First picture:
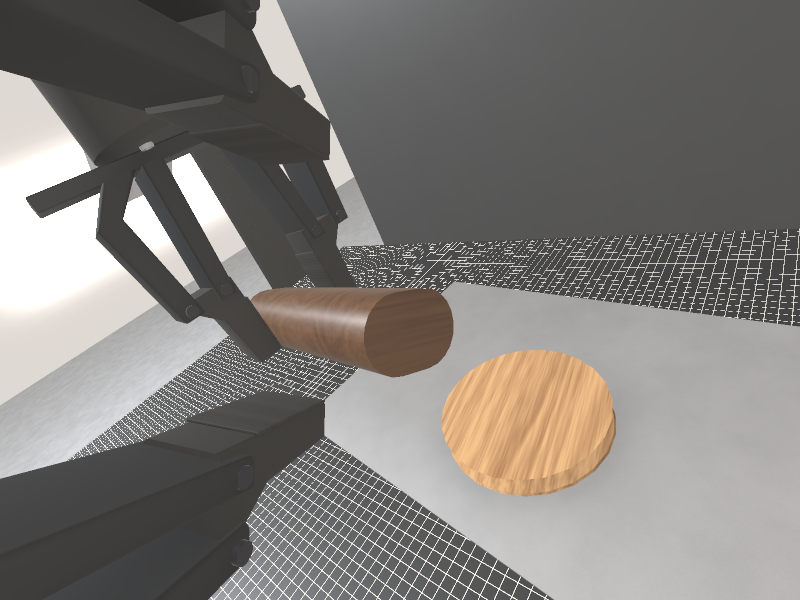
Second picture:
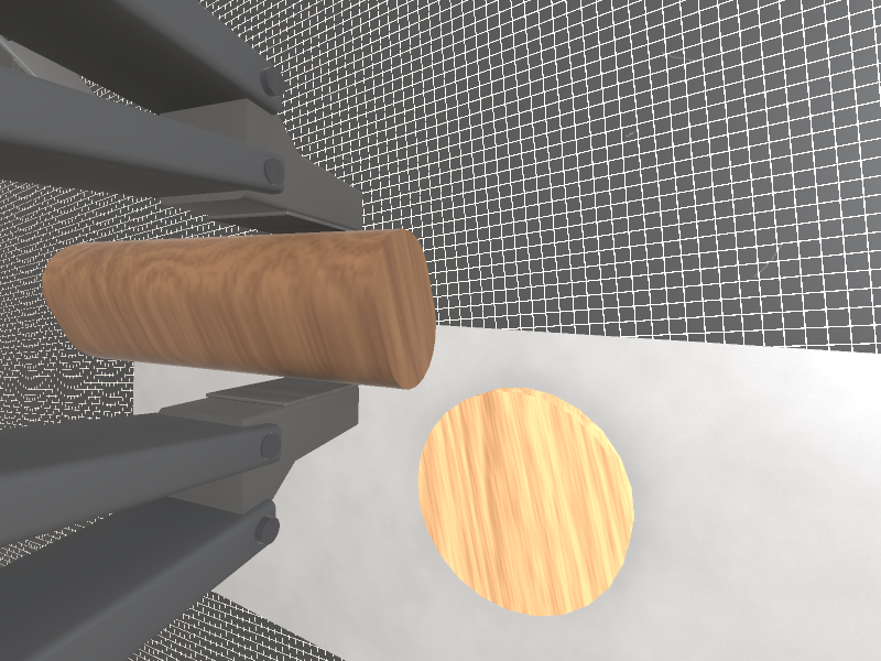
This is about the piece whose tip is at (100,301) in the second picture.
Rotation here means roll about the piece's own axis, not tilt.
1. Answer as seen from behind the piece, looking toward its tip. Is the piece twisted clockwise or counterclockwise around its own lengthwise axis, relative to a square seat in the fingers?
counterclockwise
